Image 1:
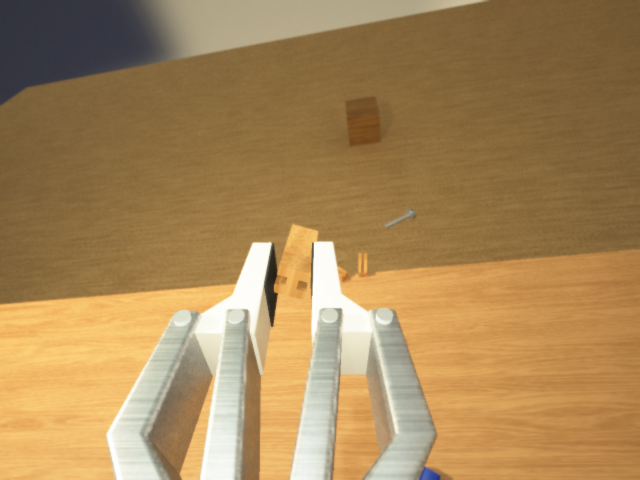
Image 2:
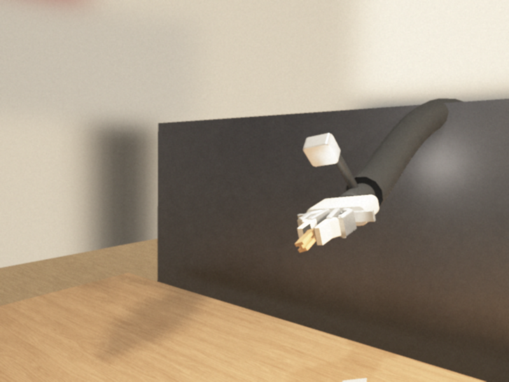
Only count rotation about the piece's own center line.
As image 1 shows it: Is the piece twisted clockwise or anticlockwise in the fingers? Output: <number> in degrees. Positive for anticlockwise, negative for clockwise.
-16.3
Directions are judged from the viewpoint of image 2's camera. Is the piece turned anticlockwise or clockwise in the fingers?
Anticlockwise
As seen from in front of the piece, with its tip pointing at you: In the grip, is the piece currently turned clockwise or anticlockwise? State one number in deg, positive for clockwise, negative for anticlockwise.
-16.3
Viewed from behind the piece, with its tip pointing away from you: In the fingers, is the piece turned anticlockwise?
No
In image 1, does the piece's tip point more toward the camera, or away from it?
Away
